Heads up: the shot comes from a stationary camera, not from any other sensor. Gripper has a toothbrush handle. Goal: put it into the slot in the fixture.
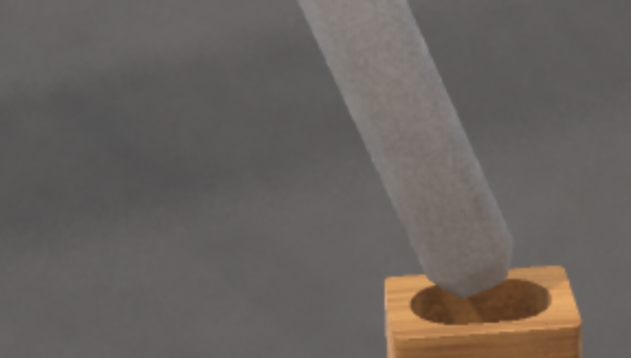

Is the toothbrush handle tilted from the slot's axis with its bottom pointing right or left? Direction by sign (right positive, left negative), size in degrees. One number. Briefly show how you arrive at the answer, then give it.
Bottom at (481, 284)
30 mm back along its center line: (393, 90)
If it were straight, that would be at (476, 71)
The difference has a component of 83.9 px left
At about 7.94 px/mm, that's 83.9 / 7.94 = 10.6 mm
Its rear end leans asin(10.6 / 30) = 21° that way, so its bottom points right
So: 21

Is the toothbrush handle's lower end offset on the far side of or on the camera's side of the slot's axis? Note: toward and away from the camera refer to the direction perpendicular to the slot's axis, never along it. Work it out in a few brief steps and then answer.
Bottom at (481, 284), slot at (481, 301)
Gap along the axis ≈ 1.4 mm
Pushed straight in, it lands at (482, 294)
Its miss has a component of 6.8 px away from the camera
Scale that way ≈ 3.35 px/mm
Offset = 6.8 / 3.35 = 2.0 mm
So: far side

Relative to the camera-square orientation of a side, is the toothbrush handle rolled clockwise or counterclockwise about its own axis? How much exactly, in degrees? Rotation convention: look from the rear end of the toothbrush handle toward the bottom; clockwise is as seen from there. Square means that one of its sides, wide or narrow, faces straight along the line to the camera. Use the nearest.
clockwise, 5°

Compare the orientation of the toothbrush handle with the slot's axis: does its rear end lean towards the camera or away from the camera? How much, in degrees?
towards, 2°
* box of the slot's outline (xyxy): [409, 278, 551, 324]
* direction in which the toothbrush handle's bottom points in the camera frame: [0.34, 0.84, 0.41]
